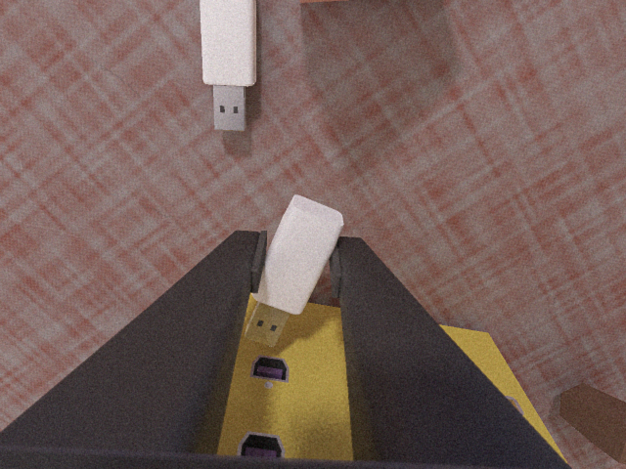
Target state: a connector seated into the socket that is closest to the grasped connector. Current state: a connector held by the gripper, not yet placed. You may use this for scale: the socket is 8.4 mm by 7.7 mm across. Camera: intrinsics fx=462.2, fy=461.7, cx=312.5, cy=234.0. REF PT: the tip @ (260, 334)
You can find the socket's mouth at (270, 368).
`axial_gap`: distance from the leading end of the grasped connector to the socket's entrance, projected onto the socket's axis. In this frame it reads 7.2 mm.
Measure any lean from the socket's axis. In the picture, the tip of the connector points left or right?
left
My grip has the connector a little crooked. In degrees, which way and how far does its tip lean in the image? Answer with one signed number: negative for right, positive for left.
12°
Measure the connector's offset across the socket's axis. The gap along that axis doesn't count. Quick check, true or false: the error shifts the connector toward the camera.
False
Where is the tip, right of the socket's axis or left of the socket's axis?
left
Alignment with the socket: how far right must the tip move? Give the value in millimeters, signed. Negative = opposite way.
4.3
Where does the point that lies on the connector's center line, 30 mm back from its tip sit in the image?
(305, 237)
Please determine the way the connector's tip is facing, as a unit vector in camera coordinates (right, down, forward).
[-0.40, 0.84, 0.36]
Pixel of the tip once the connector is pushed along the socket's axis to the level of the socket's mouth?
(255, 356)
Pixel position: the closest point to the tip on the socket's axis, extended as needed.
(275, 345)
